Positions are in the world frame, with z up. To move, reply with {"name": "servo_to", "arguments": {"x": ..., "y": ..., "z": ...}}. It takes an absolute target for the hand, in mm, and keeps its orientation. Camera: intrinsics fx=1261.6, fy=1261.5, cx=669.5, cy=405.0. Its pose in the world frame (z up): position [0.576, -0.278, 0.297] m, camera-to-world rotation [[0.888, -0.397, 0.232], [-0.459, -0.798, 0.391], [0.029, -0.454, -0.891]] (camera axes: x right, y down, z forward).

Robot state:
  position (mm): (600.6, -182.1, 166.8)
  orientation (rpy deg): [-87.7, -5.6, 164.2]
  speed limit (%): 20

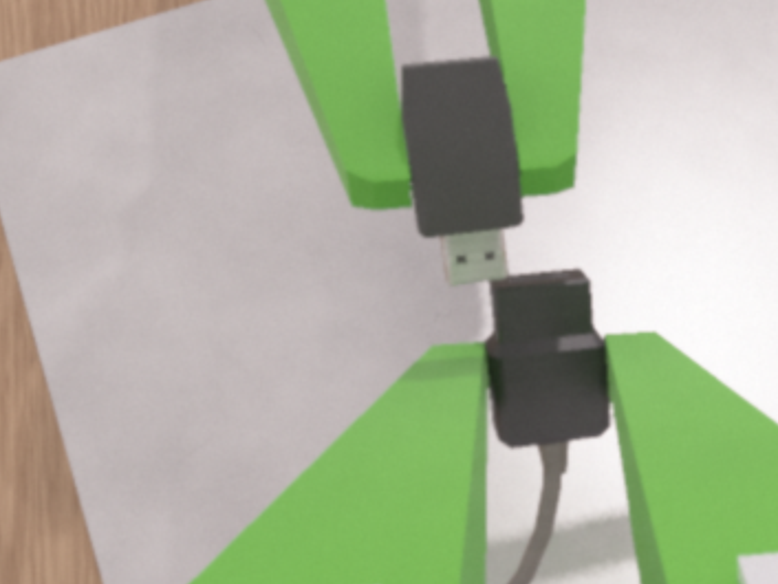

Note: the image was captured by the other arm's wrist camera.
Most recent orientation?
[-87.7, -5.6, 164.2]
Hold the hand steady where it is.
{"name": "servo_to", "arguments": {"x": 600.6, "y": -182.1, "z": 166.8}}
